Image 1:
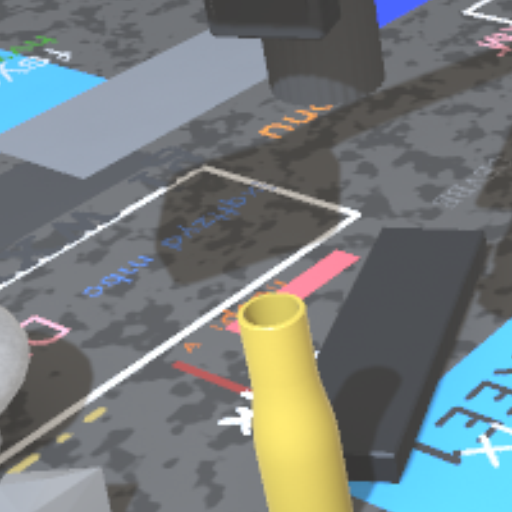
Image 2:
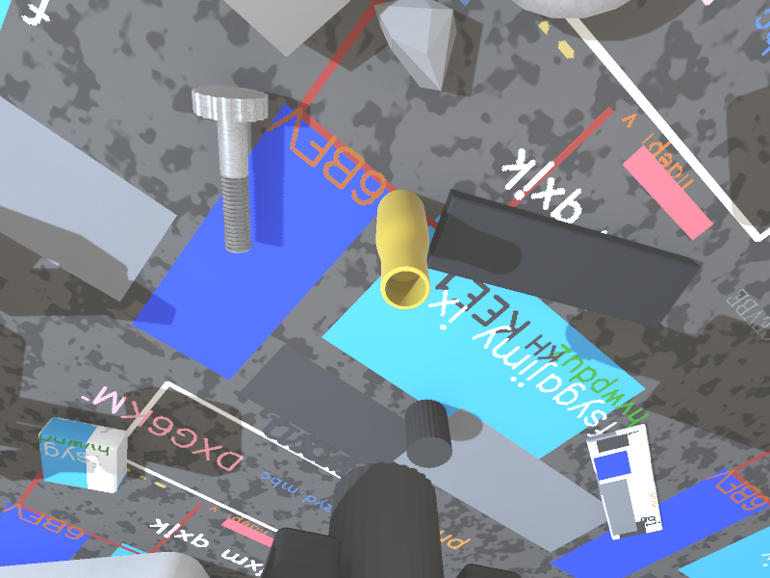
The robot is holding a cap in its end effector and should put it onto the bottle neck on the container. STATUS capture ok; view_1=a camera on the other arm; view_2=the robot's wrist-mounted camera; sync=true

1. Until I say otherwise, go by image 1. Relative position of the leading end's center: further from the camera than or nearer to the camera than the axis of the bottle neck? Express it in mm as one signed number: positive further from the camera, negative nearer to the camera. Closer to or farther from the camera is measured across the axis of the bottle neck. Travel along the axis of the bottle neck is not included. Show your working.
Image 1: leading end at (328, 82), bottle neck at (271, 310)
Image 2: leading end at (384, 496), bottle neck at (405, 289)
Let g be the gap along the axis, d the offset away from image 1's camera, and s the offset to the right in image 1
s ≈ 15.3 mm
In image 1 it looks 32.6 mm out along the axis: 0.85 g + 0.53 d - 0.02 s = 32.6
In image 2 it looks -5.7 mm across the axis (right is positive): 1.0 d + 0.03 s = -5.7
Solving: g = 42.6 mm, d = -6.2 mm
So: -6.2
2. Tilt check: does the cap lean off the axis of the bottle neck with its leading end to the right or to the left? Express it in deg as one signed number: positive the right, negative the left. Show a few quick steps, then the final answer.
Leading end at (328, 82)
10 mm back along its center line: (318, 20)
If it were straight, that would be at (318, 20)
The difference has a component of 0.0 px to the left
At about 6.79 px/mm, that's 0.0 / 6.79 = 0.0 mm
Its back end leans asin(0.0 / 10) = 0° that way
So: 0
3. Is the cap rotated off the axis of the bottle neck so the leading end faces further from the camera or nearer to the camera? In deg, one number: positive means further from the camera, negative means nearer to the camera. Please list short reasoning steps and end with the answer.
Leading end at (328, 82)
10 mm back along its center line: (318, 20)
If it were straight, that would be at (318, 20)
The difference has a component of 0.0 px further from the camera
At about 2.56 px/mm, that's 0.0 / 2.56 = 0.0 mm
Its back end leans asin(0.0 / 10) = 0° that way
So: 0
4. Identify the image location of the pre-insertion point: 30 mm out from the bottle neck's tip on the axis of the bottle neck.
(239, 153)
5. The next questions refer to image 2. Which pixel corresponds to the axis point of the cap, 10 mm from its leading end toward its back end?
(384, 555)
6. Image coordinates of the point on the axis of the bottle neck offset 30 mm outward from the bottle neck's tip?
(410, 375)
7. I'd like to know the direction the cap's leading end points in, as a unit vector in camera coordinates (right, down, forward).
[0.01, -0.51, 0.86]
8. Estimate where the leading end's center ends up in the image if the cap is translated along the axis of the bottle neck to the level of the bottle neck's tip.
(385, 343)
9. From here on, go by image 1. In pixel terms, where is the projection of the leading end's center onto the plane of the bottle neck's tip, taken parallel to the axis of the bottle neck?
(364, 314)
